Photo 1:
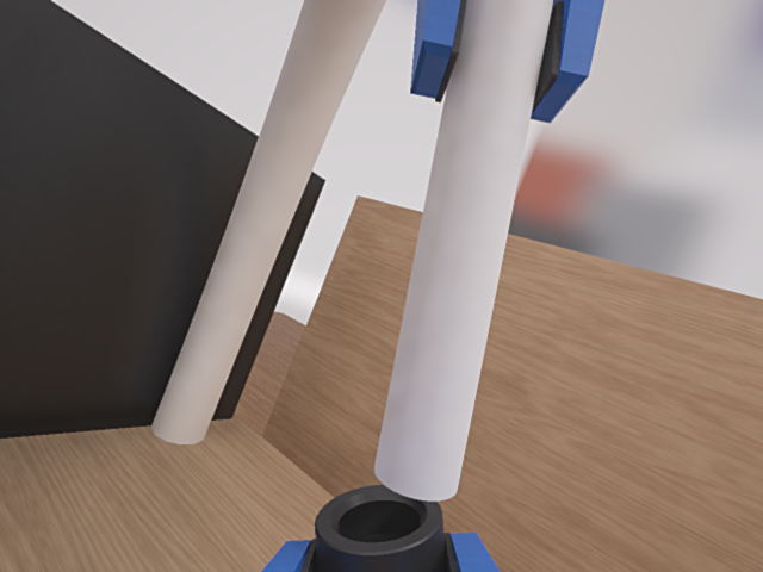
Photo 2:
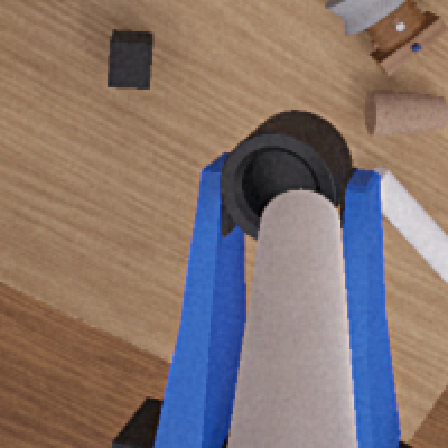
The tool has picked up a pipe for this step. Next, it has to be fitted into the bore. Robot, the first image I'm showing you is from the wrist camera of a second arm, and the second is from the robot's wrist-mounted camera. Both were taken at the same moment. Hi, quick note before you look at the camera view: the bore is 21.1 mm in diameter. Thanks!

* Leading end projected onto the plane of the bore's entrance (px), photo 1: (418, 520)
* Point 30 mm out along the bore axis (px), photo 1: (370, 395)
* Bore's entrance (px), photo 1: (378, 513)

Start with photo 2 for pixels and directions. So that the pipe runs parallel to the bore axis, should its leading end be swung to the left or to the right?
Right

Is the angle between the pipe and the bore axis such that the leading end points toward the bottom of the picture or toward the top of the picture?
Up

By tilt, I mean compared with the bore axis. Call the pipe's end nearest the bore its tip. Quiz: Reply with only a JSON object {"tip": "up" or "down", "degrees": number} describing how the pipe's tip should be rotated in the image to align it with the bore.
{"tip": "down", "degrees": 3}
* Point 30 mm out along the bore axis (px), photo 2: (237, 237)
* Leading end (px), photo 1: (415, 476)
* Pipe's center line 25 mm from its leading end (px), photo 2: (298, 279)
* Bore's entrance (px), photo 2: (276, 190)
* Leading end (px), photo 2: (300, 227)

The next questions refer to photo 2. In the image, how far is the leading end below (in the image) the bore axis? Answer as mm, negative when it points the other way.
4.7

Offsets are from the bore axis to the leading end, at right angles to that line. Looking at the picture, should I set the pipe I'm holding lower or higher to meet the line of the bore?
higher
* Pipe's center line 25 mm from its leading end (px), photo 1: (434, 377)
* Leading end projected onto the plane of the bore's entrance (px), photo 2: (311, 211)

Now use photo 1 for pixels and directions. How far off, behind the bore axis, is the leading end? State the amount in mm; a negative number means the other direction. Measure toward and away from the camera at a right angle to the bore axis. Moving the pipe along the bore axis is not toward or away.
-4.7

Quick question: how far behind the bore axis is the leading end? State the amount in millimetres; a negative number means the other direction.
-4.7
